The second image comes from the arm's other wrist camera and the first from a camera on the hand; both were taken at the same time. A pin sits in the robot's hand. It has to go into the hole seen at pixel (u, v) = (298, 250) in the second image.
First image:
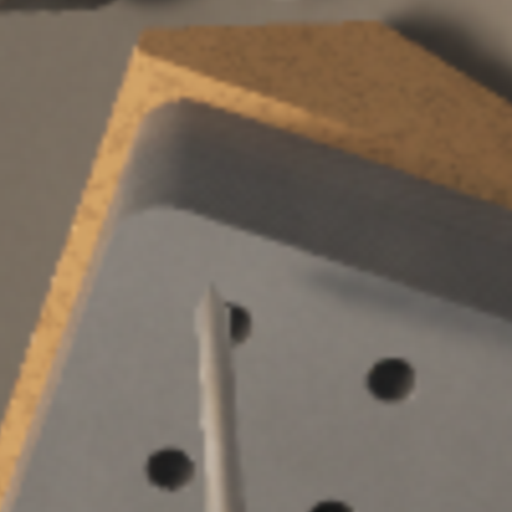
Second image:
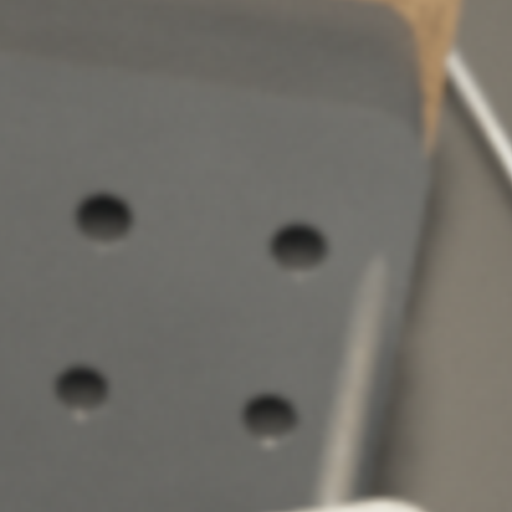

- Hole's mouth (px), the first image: (228, 326)
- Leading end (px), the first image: (211, 285)
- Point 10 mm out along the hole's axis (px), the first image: (223, 371)
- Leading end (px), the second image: (380, 256)
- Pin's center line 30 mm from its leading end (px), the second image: (341, 458)
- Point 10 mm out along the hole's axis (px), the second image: (296, 299)
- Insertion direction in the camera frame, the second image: [-0.02, -0.41, 0.91]
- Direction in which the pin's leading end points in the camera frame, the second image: [0.09, -0.51, 0.86]
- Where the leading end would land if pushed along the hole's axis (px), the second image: (379, 225)
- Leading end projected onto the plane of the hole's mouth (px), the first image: (215, 257)

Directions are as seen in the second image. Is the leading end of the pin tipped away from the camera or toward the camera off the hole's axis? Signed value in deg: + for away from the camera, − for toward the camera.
-6

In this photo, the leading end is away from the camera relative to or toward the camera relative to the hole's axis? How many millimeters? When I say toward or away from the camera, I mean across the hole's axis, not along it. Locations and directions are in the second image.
Toward, 2.7 mm

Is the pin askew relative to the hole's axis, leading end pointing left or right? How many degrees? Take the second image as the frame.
Right, 6°

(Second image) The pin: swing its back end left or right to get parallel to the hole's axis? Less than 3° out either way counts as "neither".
Right

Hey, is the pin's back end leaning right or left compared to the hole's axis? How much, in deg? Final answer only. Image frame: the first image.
Right, 6°

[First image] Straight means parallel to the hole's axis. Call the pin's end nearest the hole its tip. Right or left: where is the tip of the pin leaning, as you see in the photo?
left

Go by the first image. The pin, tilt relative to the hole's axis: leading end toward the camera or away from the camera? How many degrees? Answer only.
Toward, 7°

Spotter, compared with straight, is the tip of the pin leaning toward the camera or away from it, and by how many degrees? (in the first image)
Toward the camera, 7°

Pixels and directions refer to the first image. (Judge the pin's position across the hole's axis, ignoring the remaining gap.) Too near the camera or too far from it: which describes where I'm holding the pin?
Too near the camera.
